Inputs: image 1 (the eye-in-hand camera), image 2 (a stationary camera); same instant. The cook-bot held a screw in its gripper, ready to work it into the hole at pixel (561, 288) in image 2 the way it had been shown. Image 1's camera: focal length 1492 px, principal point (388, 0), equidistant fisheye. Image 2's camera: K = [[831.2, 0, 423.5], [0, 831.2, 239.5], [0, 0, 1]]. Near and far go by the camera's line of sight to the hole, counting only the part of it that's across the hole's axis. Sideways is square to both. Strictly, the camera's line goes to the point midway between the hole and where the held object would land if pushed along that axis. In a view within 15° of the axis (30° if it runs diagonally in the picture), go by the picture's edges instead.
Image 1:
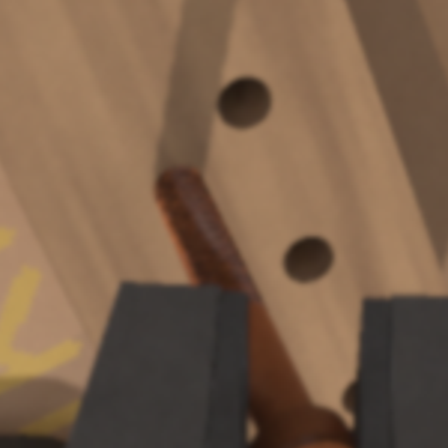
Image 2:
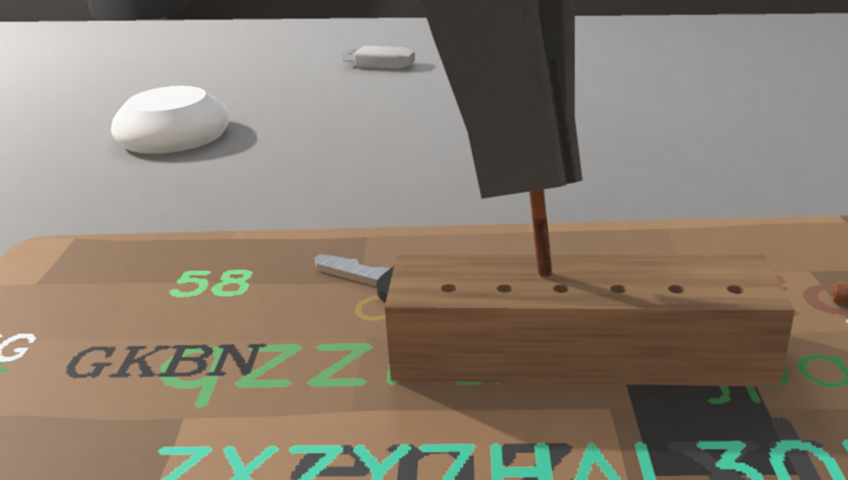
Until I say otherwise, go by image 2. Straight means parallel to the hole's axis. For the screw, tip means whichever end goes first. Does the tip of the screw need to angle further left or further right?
Further left
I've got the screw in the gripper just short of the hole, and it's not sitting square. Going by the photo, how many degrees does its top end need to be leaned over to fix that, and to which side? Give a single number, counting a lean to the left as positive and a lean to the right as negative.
-6°
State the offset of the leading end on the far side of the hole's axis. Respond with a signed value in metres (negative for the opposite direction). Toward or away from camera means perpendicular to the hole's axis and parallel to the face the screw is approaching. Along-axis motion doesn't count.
0.0066
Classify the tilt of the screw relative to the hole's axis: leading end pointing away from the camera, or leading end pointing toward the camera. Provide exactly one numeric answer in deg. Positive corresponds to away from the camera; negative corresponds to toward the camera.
-1
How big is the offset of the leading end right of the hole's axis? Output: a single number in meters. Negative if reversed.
-0.0042
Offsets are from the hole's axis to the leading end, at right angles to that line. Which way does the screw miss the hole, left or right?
left
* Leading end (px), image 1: (178, 186)
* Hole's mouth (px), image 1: (244, 103)
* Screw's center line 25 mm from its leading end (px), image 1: (277, 401)
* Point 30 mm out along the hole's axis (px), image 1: (384, 305)
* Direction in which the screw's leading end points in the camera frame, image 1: [-0.35, -0.41, 0.84]
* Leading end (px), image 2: (545, 274)
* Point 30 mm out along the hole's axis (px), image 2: (564, 182)
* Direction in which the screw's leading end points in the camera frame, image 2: [0.15, 0.89, 0.43]
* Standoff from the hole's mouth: 0.0004 m
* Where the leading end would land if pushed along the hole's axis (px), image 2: (545, 275)
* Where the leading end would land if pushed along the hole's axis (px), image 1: (177, 184)
